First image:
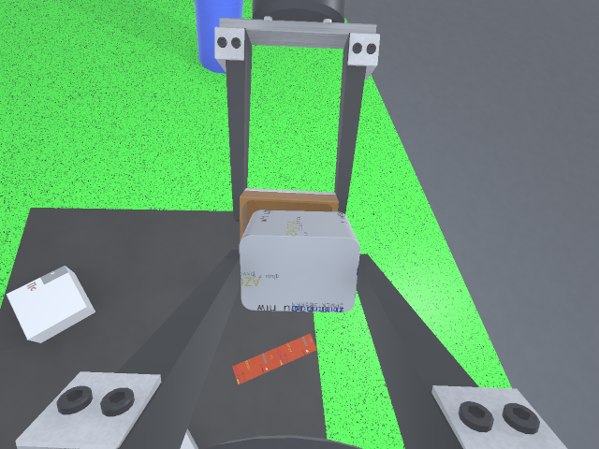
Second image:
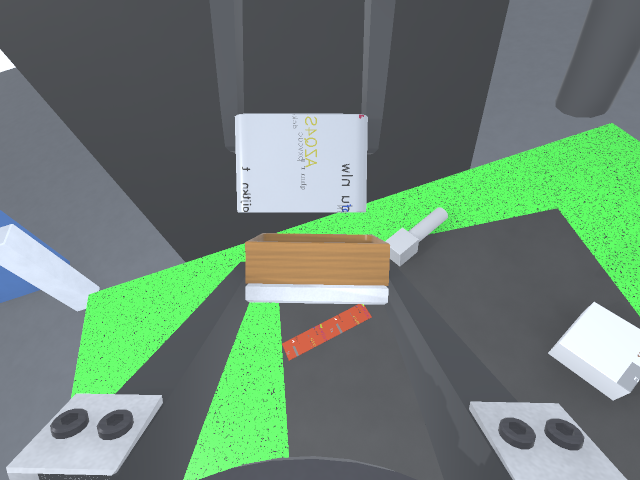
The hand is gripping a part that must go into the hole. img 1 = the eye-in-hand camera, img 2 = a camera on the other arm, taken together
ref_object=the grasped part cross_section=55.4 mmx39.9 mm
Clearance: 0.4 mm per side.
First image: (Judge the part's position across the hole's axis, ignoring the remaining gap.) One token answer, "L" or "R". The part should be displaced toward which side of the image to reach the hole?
L
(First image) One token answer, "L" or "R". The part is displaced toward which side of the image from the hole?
R
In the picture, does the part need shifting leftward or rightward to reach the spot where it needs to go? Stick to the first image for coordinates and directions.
It needs shifting leftward.
